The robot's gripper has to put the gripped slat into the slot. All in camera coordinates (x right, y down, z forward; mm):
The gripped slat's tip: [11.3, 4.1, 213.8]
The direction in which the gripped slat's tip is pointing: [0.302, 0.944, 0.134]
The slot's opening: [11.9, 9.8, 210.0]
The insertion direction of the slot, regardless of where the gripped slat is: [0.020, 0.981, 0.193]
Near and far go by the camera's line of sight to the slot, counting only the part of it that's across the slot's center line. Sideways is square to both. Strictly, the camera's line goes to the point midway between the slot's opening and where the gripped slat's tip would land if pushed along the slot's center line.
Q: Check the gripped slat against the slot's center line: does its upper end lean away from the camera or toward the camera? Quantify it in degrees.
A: away, 2°
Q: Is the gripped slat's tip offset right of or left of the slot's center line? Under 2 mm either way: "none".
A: none
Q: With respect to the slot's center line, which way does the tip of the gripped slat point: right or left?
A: right
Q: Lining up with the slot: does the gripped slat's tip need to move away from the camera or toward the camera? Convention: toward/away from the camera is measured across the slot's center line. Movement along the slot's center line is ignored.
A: toward
